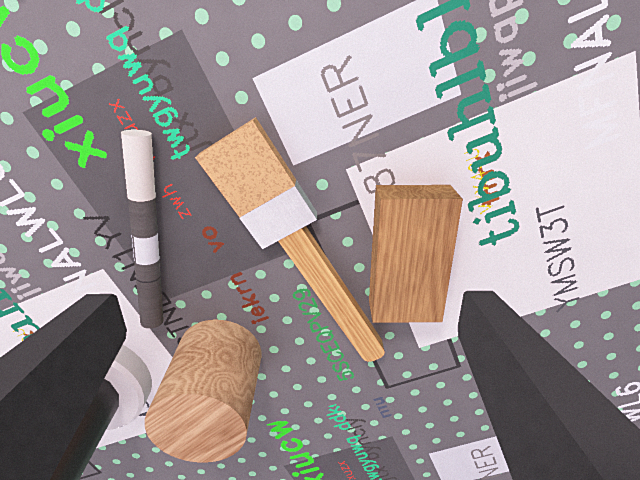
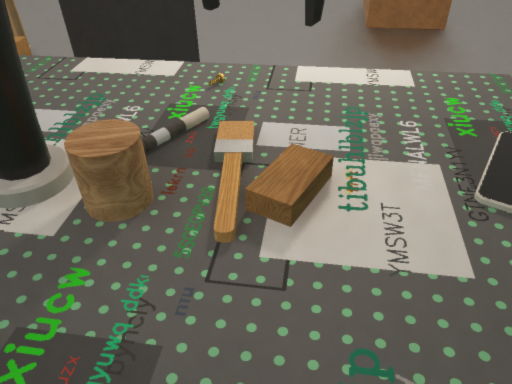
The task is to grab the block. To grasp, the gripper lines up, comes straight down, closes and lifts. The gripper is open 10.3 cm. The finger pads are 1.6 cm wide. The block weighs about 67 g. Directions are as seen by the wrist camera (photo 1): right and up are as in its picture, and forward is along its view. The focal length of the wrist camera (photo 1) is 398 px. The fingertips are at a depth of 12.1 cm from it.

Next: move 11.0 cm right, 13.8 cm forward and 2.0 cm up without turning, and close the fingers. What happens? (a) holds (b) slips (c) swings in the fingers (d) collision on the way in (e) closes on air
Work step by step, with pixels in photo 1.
Open fingertips: [395, 243] and [555, 241]
Their height above the table: 1.4 cm
Way in: a finger hits the block at [389, 260].
Answer: d
